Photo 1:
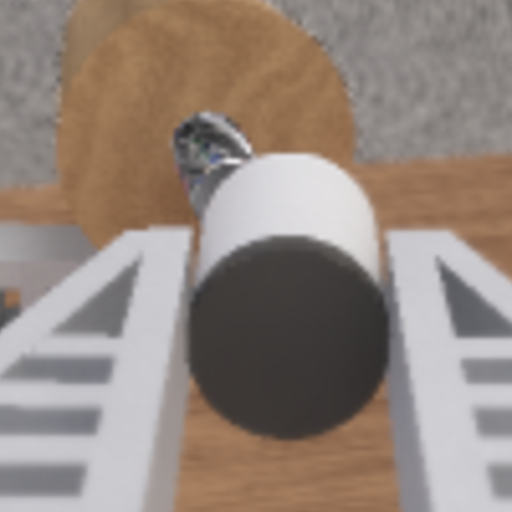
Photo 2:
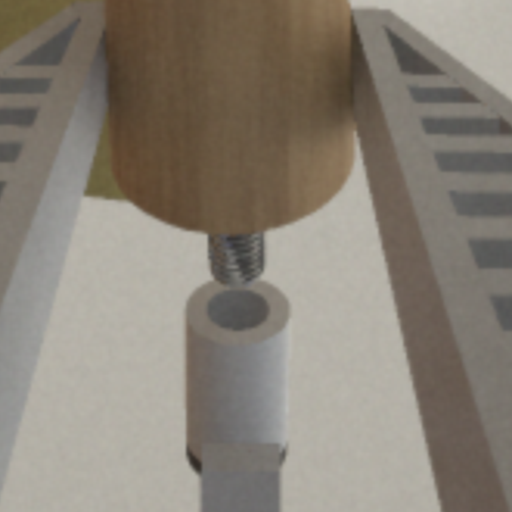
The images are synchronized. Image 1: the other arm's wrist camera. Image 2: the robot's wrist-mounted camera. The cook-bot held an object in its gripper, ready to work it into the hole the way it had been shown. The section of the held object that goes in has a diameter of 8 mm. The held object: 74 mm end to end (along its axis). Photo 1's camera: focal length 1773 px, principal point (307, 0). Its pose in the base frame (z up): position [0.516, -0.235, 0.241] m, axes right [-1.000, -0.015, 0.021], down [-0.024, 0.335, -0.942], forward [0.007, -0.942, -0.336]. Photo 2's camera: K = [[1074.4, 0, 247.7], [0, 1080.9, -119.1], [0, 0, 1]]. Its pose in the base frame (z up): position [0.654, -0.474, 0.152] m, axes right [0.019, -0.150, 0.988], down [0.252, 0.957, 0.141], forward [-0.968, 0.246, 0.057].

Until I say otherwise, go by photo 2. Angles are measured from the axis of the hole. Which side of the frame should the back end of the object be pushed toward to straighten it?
Right
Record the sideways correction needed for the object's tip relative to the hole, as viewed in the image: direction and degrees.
Left, 2°
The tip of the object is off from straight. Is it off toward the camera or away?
away
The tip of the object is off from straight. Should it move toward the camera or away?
toward
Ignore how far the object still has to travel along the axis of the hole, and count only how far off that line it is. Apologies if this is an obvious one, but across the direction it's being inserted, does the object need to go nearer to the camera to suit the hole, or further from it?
further
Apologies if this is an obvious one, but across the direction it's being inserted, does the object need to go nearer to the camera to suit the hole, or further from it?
further
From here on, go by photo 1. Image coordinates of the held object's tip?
(233, 199)
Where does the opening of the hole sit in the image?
(289, 236)
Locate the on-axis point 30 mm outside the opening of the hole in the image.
(289, 141)
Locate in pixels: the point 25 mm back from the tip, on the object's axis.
(203, 136)
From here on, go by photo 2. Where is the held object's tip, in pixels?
(237, 267)
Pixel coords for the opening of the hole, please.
(237, 308)
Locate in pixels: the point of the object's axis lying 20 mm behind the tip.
(233, 151)
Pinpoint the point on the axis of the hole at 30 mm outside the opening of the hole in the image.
(240, 122)
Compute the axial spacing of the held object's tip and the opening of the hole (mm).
10.8
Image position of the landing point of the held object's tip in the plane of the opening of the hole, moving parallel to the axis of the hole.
(236, 333)
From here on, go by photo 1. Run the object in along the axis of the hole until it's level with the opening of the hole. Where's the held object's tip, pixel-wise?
(228, 237)
